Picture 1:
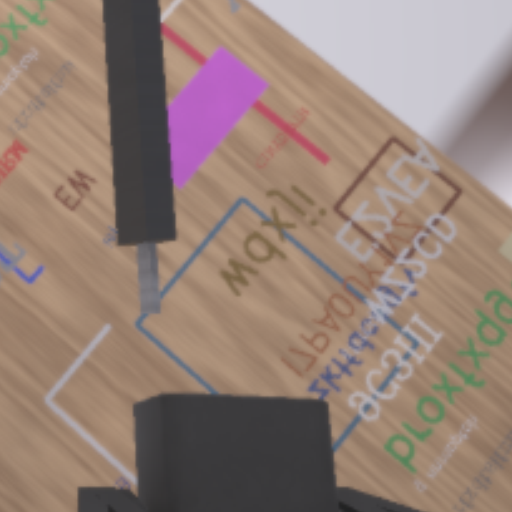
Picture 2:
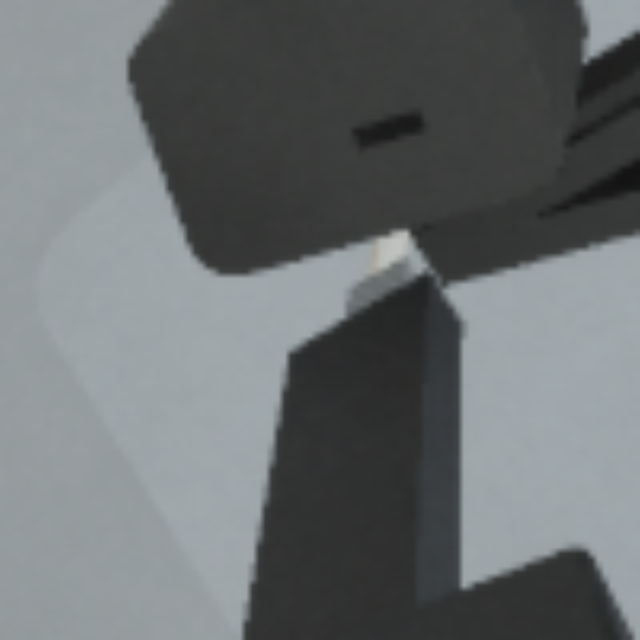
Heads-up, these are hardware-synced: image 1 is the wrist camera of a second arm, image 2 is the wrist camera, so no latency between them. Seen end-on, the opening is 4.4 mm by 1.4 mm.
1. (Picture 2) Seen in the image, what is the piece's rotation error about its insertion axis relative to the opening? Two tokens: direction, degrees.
anticlockwise 13
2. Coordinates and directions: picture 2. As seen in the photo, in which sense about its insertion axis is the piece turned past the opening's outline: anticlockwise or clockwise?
anticlockwise
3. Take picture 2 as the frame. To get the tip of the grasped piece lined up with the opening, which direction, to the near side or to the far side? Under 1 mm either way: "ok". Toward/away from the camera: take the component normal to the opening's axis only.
near side
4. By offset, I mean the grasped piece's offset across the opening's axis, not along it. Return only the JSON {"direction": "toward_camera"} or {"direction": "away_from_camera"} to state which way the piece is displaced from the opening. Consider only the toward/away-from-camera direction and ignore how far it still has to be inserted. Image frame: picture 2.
{"direction": "away_from_camera"}
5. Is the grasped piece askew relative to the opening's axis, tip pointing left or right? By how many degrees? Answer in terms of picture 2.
left, 5°
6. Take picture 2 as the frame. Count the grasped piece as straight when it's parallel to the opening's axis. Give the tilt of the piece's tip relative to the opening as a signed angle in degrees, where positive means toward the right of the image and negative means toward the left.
-5°
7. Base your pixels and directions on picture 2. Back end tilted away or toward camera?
toward
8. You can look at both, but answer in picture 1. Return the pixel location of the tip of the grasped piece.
(150, 313)
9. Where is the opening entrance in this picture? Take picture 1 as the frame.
(209, 399)
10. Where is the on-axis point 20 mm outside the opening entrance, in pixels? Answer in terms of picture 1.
(196, 217)
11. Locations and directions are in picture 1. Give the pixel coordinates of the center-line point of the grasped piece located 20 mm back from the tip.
(139, 138)
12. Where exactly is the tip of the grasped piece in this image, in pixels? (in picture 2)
(380, 277)
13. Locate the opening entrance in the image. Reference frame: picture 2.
(388, 130)
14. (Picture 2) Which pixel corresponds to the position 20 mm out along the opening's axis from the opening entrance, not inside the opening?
(337, 261)
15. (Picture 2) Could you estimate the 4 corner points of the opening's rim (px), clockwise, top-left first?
(351, 129), (419, 109), (426, 130), (358, 150)
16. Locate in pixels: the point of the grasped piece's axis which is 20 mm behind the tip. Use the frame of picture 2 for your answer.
(366, 439)
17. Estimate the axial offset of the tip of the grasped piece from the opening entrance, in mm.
9 mm
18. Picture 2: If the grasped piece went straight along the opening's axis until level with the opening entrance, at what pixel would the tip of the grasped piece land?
(401, 217)
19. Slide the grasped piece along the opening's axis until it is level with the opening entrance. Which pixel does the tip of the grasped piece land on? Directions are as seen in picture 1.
(155, 398)
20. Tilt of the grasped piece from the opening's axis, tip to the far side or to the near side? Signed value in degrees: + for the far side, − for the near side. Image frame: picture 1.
6
